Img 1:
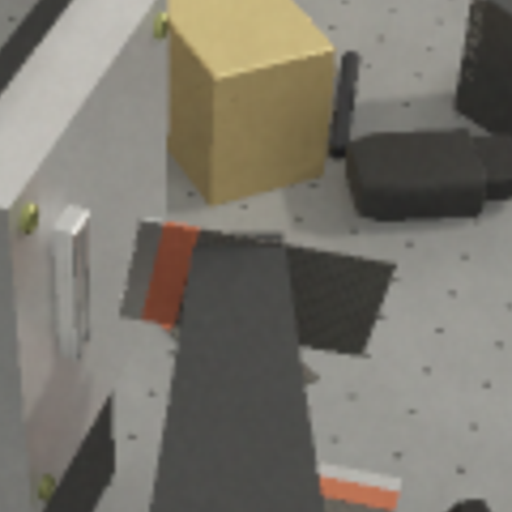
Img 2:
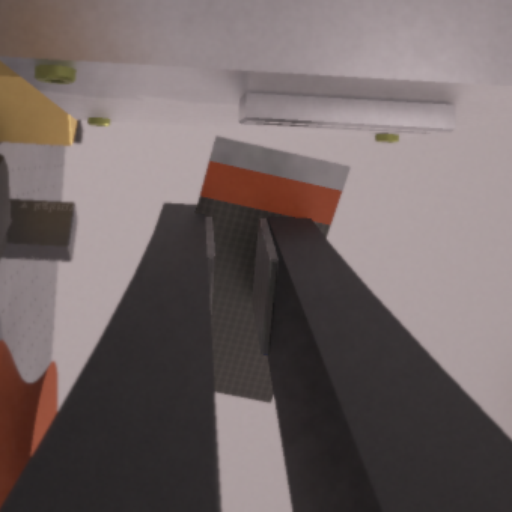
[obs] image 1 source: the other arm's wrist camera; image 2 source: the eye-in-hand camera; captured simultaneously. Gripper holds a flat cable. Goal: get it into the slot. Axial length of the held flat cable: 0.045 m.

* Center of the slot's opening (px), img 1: (84, 287)
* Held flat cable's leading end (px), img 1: (129, 268)
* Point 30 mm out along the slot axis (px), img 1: (256, 333)
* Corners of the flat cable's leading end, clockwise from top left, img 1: (140, 217), (140, 220), (118, 315), (118, 313)
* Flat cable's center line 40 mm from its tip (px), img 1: (354, 307)
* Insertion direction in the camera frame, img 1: [-0.95, -0.27, 0.17]
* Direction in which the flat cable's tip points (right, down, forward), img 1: [-0.97, -0.14, -0.18]
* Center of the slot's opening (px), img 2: (342, 128)
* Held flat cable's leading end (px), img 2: (283, 151)
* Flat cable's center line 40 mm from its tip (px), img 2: (217, 368)
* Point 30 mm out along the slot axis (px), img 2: (335, 356)
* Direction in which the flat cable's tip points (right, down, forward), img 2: [0.23, -0.94, -0.24]
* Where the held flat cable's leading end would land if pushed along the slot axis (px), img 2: (284, 133)
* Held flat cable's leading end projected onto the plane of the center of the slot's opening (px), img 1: (113, 264)
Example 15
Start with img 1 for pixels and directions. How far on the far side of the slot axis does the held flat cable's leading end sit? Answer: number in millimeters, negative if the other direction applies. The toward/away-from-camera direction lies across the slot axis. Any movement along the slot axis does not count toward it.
12.9
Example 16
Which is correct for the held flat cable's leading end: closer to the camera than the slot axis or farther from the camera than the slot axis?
Farther
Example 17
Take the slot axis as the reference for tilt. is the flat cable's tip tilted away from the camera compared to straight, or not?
no
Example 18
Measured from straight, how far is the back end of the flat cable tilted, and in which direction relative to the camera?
21°, away from the camera
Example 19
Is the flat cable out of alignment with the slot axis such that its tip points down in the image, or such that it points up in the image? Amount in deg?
Down, 5 degrees
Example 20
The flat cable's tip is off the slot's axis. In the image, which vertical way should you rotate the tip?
Up
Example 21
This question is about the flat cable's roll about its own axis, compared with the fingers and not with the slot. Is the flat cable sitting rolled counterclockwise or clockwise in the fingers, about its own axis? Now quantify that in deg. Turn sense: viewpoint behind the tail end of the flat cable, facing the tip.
Clockwise, 4 degrees
